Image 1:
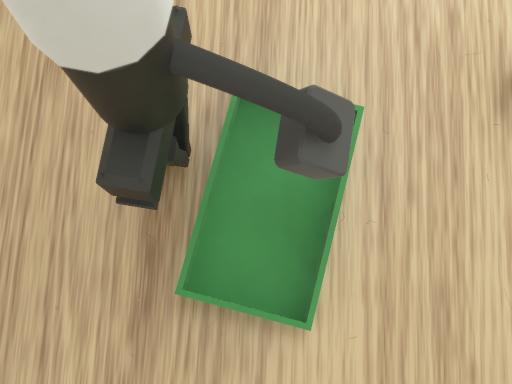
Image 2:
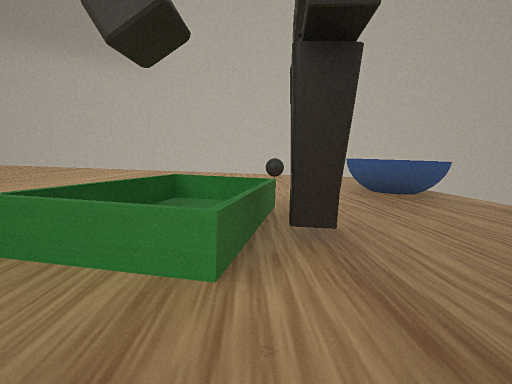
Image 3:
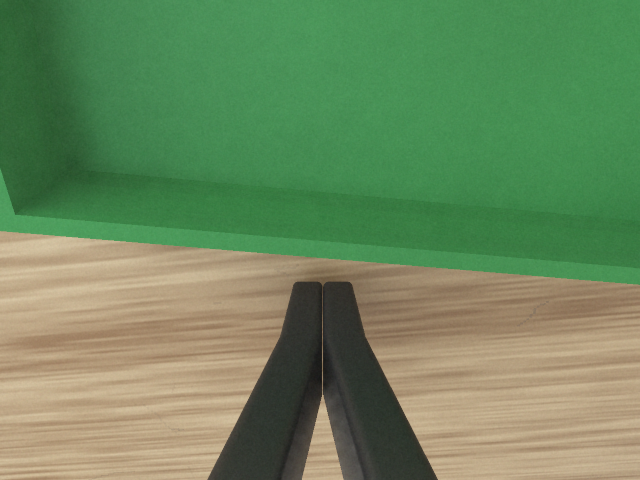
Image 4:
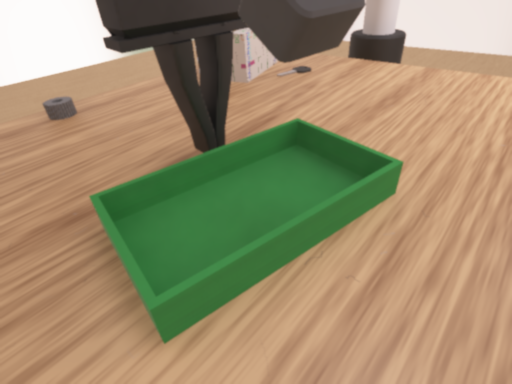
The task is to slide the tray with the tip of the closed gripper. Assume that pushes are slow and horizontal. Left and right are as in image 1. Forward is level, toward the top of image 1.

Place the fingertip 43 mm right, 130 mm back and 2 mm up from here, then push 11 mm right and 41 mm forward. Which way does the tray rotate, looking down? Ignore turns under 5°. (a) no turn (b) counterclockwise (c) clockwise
a
